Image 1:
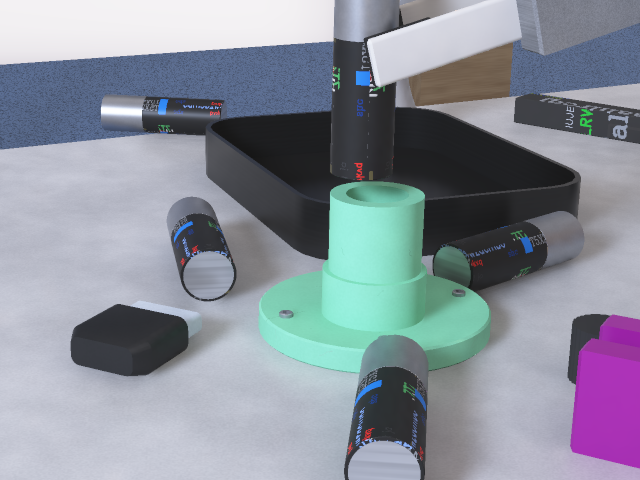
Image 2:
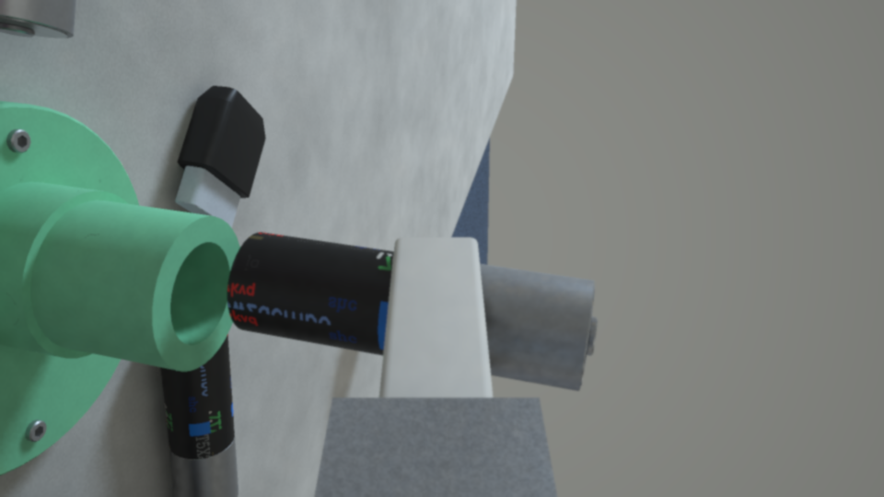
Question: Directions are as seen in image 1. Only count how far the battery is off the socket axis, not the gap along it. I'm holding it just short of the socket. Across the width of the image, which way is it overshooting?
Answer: To the left.
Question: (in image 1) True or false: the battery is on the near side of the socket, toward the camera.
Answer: True
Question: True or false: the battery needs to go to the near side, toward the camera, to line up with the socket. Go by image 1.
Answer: False
